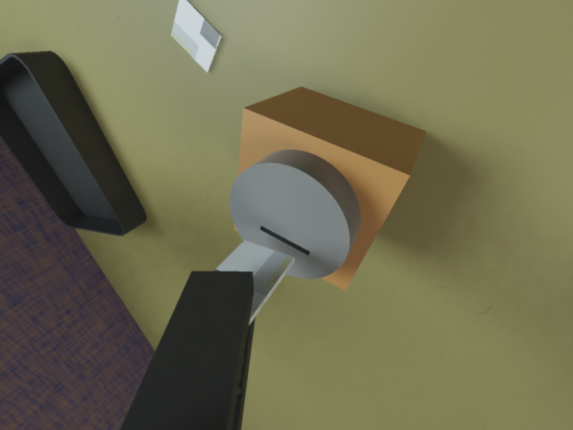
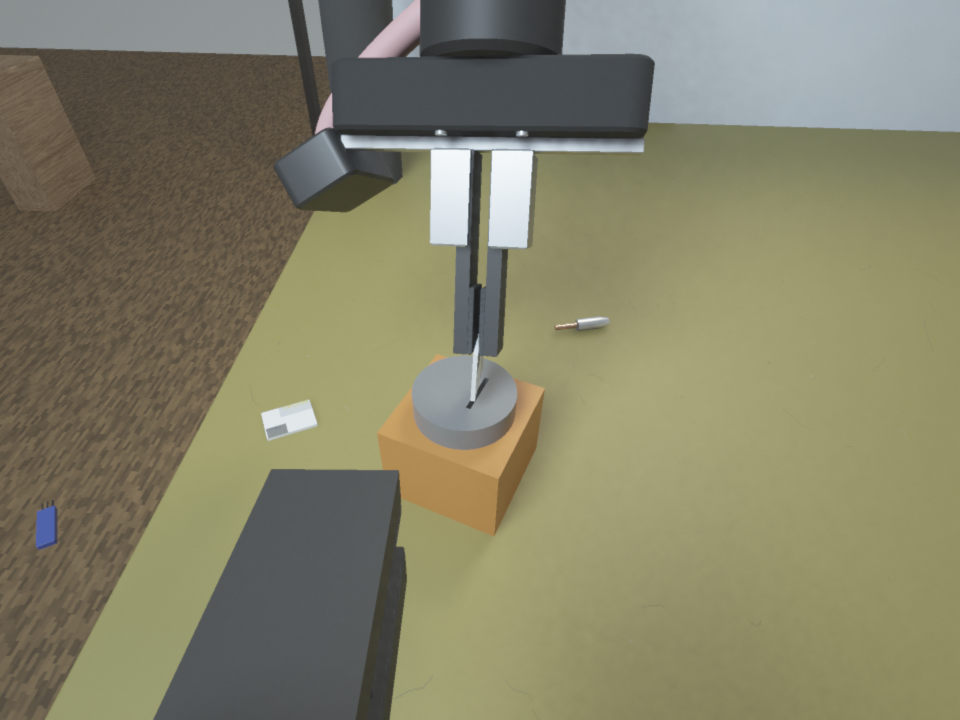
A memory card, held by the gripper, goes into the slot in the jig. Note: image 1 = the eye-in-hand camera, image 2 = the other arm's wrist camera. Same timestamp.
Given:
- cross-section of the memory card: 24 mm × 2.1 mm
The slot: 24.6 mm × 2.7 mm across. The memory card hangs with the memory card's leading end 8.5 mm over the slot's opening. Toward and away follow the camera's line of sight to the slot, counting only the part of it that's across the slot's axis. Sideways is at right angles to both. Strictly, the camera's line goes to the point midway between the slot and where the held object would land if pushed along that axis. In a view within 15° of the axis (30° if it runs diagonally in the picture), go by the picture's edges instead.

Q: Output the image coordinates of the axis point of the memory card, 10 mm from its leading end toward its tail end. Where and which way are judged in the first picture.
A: (255, 266)
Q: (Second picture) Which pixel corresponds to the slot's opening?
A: (477, 392)
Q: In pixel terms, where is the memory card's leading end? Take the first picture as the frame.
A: (268, 249)
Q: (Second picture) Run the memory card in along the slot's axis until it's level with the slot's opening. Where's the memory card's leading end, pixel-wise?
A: (476, 396)
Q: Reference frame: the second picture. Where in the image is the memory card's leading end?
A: (476, 384)
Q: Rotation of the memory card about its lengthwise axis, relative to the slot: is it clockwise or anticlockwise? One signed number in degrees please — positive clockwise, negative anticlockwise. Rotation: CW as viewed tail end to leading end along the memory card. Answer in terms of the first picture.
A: -14
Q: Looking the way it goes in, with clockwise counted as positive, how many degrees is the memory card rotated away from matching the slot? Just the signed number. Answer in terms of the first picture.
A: -14
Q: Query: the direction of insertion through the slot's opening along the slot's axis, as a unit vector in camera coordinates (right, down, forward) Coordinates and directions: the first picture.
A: [0.47, -0.51, 0.72]
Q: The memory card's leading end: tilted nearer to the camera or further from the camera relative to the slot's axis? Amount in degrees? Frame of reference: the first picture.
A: Nearer, 2 degrees
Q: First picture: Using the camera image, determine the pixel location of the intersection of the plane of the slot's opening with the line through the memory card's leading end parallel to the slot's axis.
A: (279, 238)
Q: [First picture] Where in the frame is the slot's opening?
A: (284, 240)
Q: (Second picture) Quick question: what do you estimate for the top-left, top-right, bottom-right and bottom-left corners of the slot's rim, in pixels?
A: (484, 377), (489, 378), (470, 409), (465, 407)
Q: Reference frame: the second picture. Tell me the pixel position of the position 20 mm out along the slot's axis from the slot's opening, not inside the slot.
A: (478, 365)
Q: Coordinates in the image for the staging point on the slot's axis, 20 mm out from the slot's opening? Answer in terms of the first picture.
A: (258, 270)
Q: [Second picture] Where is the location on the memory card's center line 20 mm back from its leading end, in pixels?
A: (478, 355)
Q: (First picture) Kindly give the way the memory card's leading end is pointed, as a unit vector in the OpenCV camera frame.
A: [0.47, -0.53, 0.70]
